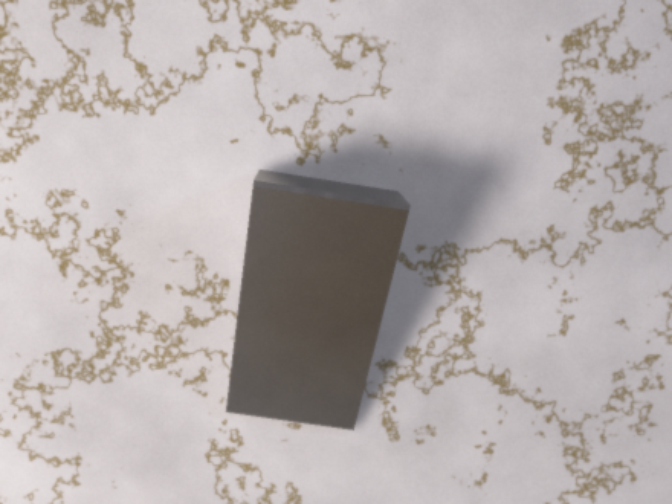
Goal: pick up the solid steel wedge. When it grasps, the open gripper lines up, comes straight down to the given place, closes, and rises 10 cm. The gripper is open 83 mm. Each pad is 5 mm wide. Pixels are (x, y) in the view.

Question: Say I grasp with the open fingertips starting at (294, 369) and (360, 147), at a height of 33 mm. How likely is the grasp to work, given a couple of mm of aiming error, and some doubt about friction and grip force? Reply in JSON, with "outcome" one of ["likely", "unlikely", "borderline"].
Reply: {"outcome": "unlikely"}
